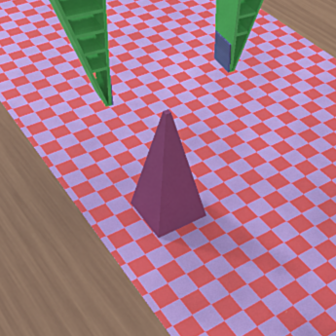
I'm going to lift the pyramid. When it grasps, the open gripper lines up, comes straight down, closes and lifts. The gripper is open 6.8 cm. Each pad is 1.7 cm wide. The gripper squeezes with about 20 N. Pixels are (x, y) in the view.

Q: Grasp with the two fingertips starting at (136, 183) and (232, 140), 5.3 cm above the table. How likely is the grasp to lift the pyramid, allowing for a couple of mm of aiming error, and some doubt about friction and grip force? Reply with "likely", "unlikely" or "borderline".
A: borderline
